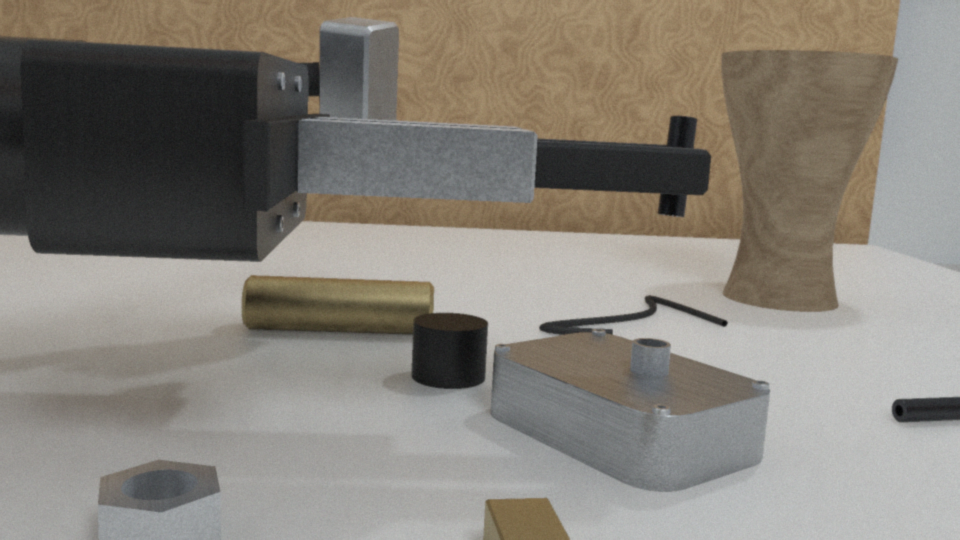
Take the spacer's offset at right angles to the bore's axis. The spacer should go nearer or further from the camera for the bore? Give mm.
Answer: Nearer, 2.6 mm.

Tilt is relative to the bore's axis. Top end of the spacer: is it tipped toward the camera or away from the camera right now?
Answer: away

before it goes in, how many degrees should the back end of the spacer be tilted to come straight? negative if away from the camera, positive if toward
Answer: +8°

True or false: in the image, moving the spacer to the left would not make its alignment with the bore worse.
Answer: True

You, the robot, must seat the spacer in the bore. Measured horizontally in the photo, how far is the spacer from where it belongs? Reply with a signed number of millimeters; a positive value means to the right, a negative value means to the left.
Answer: +2.3 mm

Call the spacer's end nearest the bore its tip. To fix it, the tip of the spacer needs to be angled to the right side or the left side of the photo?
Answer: It needs to be angled to the right side.

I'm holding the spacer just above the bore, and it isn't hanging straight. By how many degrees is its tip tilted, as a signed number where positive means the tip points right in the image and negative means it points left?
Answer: -2°

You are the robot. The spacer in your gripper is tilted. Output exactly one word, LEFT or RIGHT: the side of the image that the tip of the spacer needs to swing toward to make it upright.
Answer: RIGHT
